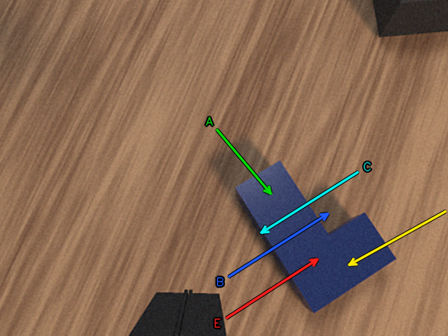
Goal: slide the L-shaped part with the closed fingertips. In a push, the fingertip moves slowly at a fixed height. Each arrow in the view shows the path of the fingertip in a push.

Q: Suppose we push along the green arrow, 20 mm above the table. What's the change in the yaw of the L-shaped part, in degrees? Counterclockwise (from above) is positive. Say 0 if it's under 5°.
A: 0
